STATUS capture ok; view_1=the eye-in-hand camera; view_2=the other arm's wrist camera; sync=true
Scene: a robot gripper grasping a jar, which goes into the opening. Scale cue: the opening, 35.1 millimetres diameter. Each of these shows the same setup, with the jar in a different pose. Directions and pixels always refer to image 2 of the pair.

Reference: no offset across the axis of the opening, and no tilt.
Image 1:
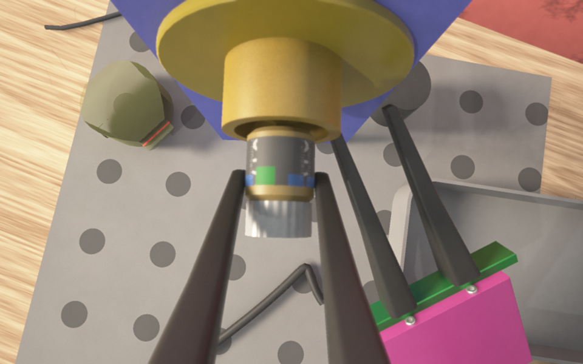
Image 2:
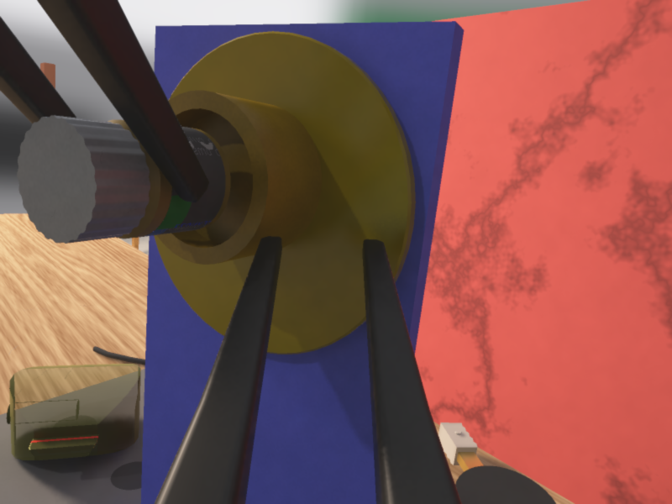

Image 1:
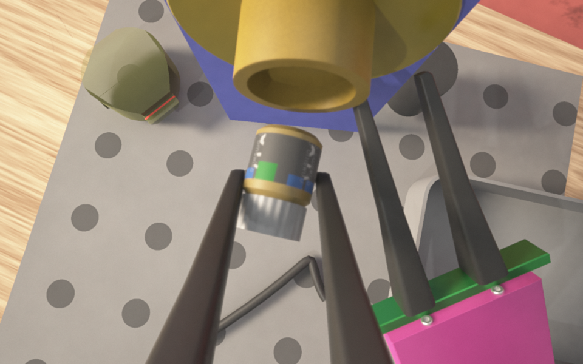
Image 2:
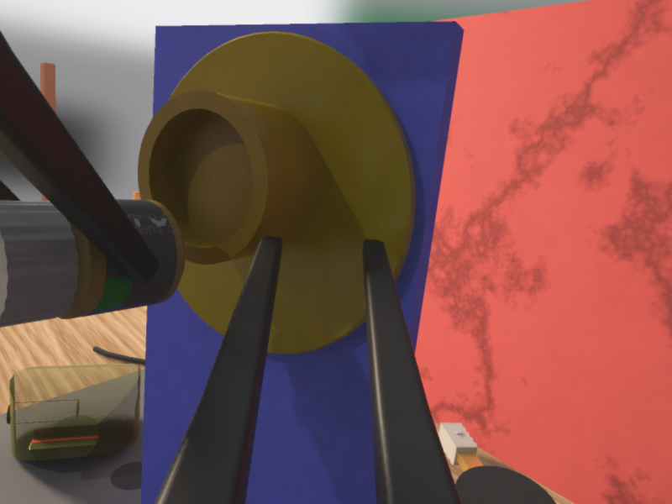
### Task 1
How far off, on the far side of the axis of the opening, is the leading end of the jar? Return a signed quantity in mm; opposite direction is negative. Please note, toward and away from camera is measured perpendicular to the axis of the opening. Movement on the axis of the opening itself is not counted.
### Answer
+5.8

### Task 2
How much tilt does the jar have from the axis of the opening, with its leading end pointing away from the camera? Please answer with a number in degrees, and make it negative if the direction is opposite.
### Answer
-7

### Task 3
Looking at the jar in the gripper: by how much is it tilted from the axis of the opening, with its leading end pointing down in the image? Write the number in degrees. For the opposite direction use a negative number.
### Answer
+4
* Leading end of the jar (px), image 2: x=158, y=251
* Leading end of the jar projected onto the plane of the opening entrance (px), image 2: x=188, y=246
